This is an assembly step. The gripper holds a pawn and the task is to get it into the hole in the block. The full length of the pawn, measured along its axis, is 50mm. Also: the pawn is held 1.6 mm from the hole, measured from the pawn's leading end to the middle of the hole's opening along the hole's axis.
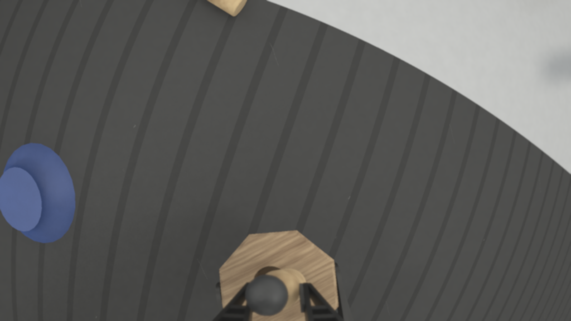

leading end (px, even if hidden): (289, 285)
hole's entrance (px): (270, 283)
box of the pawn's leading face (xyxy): [273, 269, 305, 301]
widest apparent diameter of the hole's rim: 35 px
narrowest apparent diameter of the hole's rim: 34 px
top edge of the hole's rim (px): (270, 266)
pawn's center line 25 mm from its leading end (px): (277, 290)
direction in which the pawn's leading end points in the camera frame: [0.20, 0.31, 0.93]
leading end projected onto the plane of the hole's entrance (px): (289, 285)
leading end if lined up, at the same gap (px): (270, 283)
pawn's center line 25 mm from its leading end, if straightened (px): (287, 292)

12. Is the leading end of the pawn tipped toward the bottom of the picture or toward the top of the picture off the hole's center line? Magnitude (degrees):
1.9° down

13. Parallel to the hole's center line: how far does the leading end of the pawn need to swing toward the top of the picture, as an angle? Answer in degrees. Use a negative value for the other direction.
+1.9

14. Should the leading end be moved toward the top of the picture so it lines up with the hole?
yes

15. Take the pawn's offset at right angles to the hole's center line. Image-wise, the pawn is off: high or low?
Low

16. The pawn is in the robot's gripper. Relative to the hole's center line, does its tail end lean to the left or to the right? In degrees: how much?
9.5° left

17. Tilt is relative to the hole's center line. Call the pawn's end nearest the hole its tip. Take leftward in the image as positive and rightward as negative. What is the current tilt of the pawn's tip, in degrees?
-9.5°
